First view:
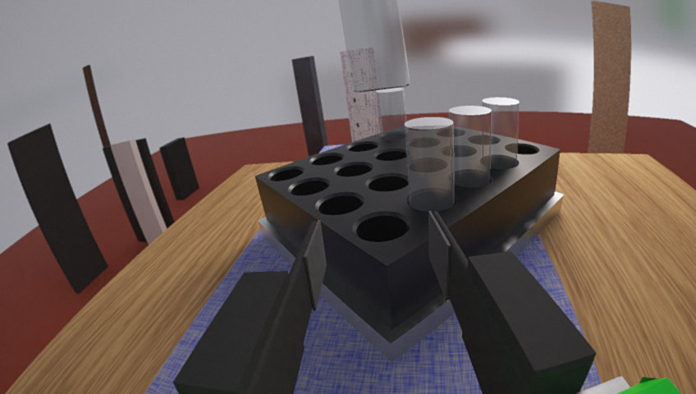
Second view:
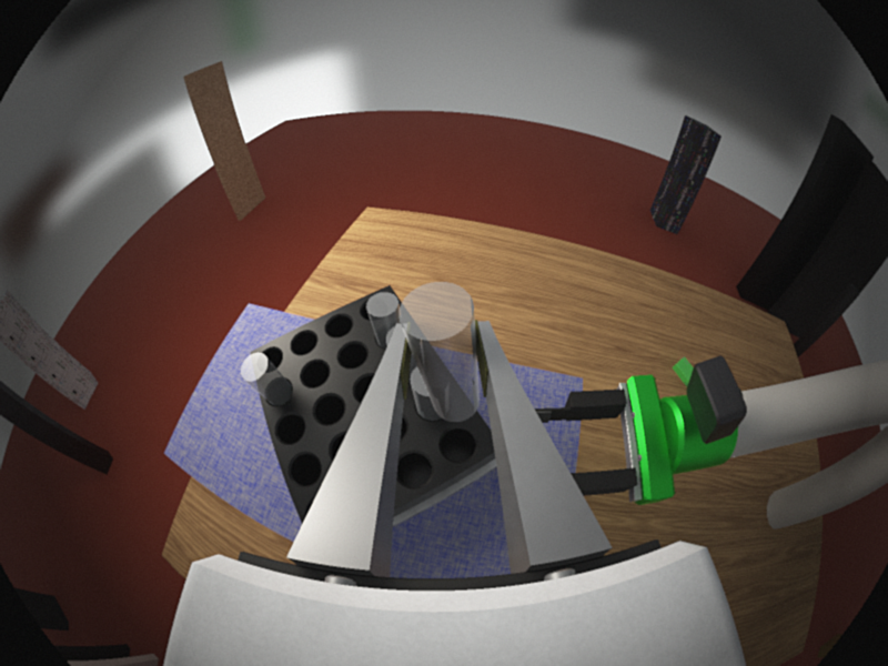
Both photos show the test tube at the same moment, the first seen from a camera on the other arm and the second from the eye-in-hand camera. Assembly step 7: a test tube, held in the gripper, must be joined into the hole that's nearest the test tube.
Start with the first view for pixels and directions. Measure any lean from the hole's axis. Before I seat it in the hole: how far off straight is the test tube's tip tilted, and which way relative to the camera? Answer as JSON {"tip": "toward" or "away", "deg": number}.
{"tip": "toward", "deg": 5.9}

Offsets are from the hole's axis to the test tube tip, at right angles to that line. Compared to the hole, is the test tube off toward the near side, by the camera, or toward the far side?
Toward the far side, 4 mm.

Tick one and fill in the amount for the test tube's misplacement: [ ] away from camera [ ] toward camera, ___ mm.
Away from camera, 4 mm

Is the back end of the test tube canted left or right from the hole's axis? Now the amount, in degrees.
1.2° left
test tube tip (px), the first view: (381, 89)
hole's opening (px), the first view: (381, 225)
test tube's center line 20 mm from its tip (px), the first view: (375, 47)
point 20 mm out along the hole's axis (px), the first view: (378, 191)
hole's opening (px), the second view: (458, 444)
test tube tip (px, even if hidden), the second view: (456, 400)
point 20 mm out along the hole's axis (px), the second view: (459, 437)
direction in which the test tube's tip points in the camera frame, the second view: [0.12, 0.57, 0.81]
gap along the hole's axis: 71 mm
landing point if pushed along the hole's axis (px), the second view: (454, 435)
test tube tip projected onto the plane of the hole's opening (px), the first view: (394, 220)

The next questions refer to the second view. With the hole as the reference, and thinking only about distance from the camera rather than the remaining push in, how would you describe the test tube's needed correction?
Closer to the camera

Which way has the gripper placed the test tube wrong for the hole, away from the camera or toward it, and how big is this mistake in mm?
Away from the camera, 7 mm.
